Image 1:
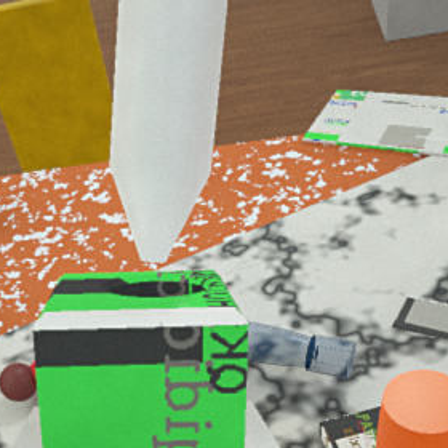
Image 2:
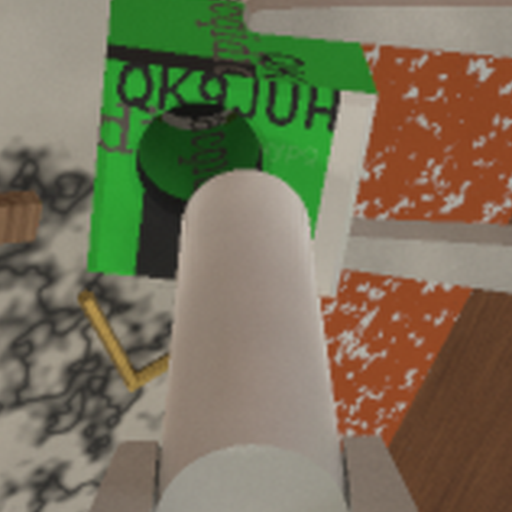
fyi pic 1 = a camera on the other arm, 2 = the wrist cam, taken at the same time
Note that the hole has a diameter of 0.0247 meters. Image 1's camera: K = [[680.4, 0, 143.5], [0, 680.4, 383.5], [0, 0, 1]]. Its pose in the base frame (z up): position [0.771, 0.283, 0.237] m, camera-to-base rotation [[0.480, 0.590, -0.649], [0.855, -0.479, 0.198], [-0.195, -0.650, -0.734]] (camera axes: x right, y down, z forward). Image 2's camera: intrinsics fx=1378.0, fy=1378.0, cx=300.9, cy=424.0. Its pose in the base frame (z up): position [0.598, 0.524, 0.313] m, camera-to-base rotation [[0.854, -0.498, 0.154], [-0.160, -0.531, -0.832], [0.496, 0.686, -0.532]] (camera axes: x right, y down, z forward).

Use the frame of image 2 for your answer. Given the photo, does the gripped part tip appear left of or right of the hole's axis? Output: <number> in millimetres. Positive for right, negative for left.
8.1

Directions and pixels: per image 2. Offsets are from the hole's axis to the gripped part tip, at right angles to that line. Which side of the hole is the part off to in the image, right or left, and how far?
Right, 8.1 mm

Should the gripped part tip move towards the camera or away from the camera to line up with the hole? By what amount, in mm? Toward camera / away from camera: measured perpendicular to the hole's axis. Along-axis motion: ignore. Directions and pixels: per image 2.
2.8 mm towards

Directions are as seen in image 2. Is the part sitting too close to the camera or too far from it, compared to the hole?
Too far

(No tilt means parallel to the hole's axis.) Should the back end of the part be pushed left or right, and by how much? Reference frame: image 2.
Right, 2.0°

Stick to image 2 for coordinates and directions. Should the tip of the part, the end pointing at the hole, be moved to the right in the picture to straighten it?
No

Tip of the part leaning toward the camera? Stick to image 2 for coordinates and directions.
No

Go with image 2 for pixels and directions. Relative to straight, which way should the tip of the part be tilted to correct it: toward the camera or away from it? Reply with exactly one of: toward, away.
toward

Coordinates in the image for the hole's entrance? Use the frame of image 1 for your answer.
(156, 284)

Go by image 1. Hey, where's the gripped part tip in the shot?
(153, 261)

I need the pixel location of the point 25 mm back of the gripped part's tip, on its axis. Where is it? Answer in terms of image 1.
(161, 148)

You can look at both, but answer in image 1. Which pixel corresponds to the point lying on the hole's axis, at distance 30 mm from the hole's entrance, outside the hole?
(154, 158)

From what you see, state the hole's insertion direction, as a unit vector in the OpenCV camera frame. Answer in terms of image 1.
[0.02, 0.94, 0.35]

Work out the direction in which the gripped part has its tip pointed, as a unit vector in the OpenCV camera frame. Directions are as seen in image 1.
[-0.07, 0.95, 0.29]

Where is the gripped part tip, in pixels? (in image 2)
(244, 192)

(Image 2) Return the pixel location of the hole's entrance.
(199, 165)

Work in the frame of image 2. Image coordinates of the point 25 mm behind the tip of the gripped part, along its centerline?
(246, 241)

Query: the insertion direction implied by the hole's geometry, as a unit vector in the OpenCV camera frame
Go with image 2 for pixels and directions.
[-0.08, -0.57, 0.81]

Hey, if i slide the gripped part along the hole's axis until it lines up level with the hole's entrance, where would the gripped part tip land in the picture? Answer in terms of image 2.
(243, 175)

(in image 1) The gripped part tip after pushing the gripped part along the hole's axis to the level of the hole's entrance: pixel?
(153, 292)

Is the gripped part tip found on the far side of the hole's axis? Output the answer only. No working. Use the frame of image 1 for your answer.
No

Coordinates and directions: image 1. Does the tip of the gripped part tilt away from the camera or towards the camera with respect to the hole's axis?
Towards

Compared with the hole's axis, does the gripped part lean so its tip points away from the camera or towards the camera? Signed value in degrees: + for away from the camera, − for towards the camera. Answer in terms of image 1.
-3.4
